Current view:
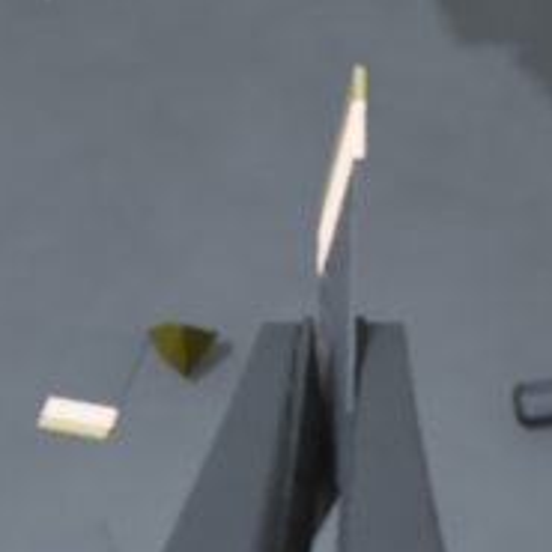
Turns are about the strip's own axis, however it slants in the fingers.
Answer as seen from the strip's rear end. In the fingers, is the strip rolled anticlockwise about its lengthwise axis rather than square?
no
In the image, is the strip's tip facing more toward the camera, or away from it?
away
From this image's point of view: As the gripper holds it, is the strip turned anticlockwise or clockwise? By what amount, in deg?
clockwise, 14 degrees
